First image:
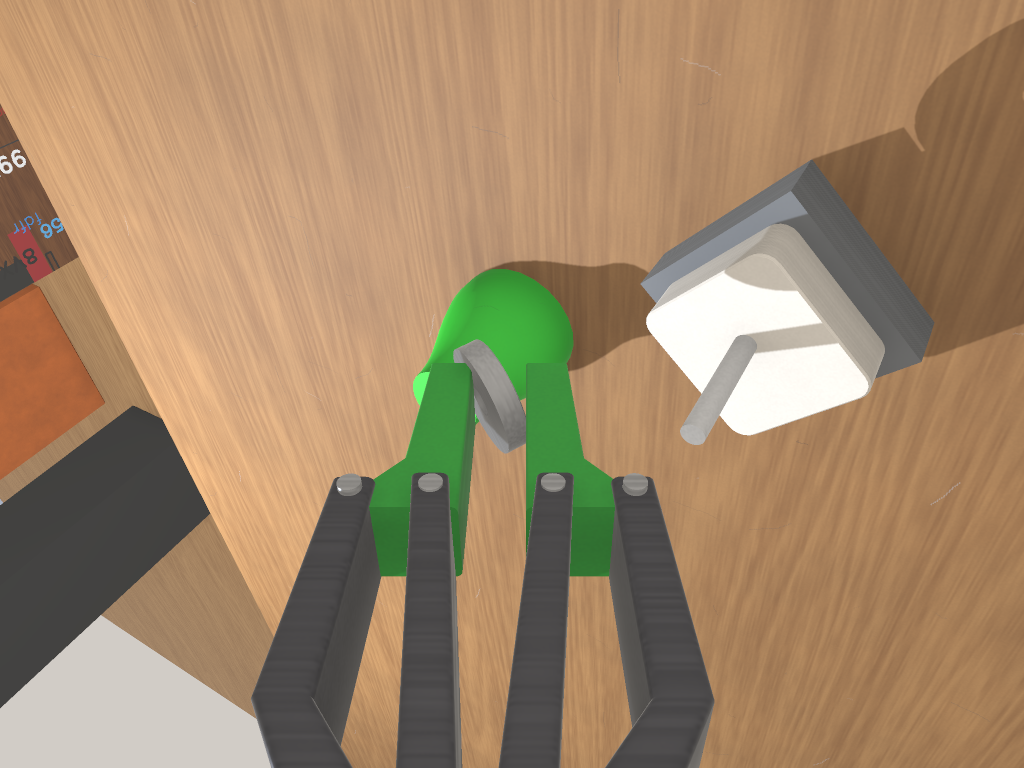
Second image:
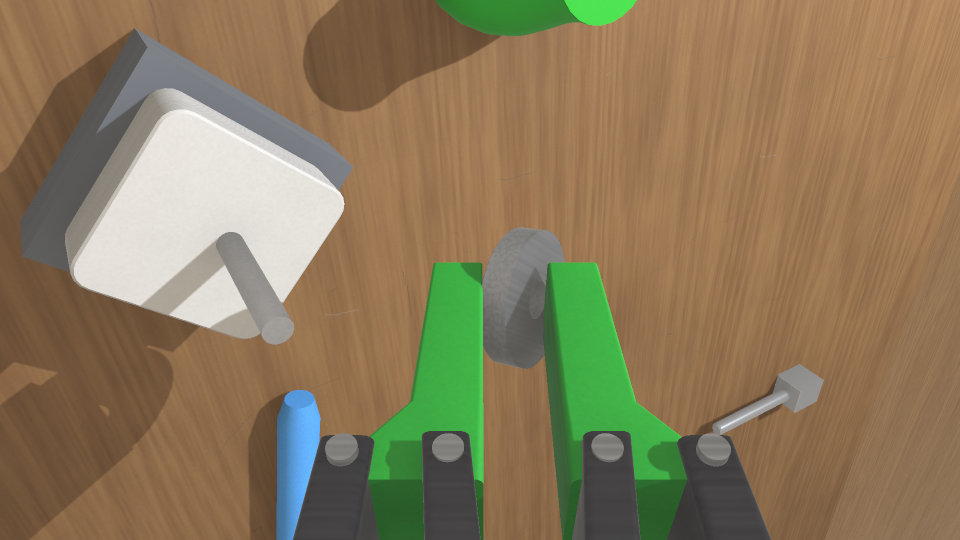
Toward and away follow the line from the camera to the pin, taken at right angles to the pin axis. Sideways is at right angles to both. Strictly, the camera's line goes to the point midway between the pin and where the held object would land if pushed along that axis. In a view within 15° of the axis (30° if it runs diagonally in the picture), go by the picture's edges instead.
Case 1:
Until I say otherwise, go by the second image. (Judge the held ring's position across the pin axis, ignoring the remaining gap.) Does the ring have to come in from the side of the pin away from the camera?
Yes
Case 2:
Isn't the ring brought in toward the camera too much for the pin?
No
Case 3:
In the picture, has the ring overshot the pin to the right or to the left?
It has overshot to the right.
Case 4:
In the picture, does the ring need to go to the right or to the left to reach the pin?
It needs to go to the left.
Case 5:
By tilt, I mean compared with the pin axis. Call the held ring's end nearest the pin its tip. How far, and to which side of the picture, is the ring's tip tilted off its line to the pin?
31° to the left
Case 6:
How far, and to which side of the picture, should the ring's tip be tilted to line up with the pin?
31° to the right
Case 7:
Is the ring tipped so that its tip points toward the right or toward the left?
Its tip points toward the left.
